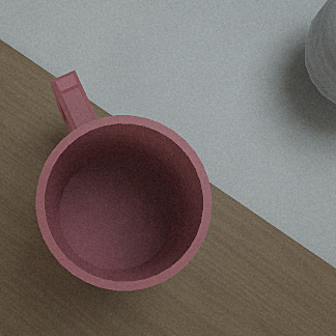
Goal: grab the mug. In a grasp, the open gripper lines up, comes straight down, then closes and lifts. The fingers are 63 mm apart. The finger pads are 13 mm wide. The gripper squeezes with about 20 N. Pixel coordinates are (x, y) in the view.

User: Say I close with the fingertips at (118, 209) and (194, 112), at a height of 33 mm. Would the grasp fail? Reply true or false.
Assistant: false
